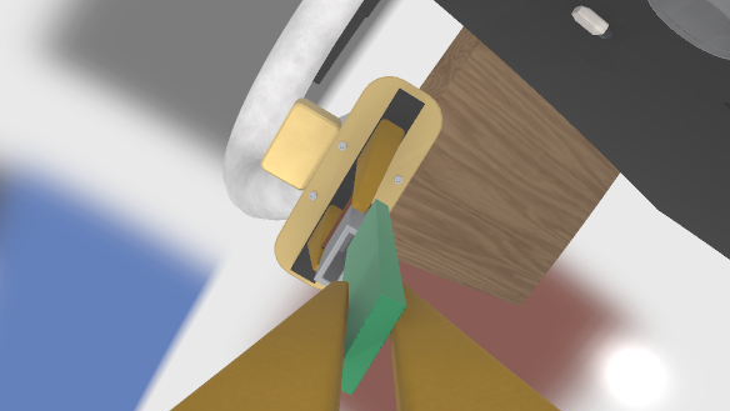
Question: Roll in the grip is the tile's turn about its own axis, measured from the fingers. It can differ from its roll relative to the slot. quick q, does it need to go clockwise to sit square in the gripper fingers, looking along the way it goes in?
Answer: no
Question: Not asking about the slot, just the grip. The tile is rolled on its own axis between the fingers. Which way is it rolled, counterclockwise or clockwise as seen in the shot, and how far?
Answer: Clockwise, 28°
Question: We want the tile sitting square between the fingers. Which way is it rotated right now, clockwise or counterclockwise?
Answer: Right now it's rotated clockwise, by 28°.
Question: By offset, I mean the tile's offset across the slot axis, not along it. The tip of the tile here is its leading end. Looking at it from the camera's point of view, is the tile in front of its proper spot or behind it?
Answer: front
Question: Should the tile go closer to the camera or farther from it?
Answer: Farther
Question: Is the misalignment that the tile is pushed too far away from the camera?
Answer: No
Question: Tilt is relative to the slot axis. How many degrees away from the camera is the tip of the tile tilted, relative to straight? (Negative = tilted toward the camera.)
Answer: 3°
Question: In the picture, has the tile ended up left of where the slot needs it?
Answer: No
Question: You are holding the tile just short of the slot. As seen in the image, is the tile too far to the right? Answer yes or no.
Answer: Yes
